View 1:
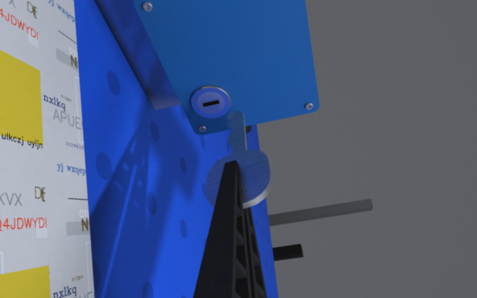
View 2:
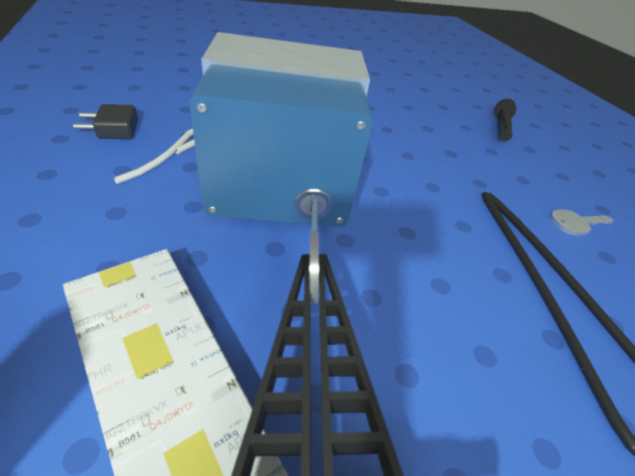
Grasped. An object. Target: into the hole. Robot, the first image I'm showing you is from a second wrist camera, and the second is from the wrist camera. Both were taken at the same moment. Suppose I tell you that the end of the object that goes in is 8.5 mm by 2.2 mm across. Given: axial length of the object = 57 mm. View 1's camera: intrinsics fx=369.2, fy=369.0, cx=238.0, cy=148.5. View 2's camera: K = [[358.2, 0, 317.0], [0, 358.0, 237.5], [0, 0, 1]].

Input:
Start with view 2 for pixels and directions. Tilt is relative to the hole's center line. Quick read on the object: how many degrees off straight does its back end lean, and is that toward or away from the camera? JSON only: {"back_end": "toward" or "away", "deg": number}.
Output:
{"back_end": "toward", "deg": 2}

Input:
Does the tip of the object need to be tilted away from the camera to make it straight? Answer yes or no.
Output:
no

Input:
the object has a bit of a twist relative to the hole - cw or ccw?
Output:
ccw

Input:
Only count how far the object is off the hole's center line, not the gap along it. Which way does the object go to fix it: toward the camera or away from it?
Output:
Away from the camera, 13.5 mm.
